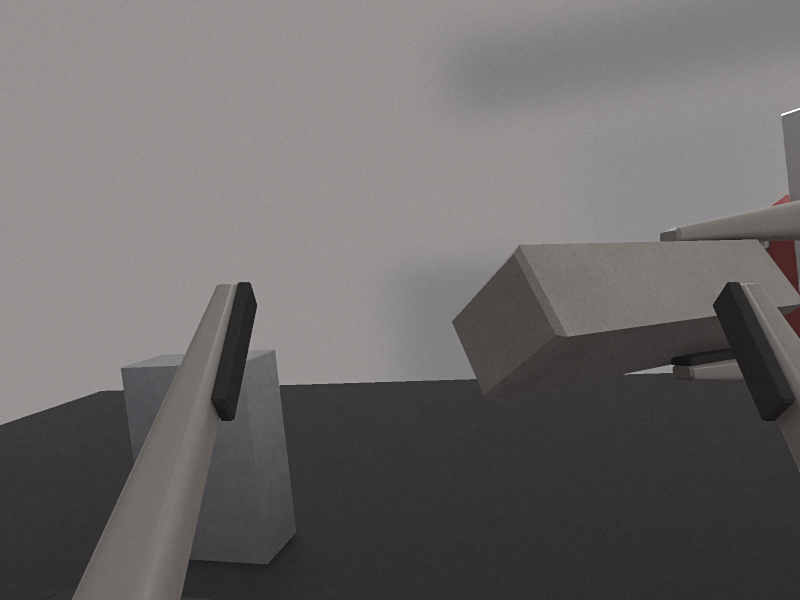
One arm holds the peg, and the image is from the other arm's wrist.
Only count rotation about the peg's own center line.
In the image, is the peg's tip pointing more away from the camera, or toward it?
toward
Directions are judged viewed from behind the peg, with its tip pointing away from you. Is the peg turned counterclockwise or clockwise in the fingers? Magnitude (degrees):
clockwise, 29°
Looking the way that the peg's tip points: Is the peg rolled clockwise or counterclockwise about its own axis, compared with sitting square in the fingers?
clockwise
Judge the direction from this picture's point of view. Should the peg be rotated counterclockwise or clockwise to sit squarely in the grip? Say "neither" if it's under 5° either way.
clockwise
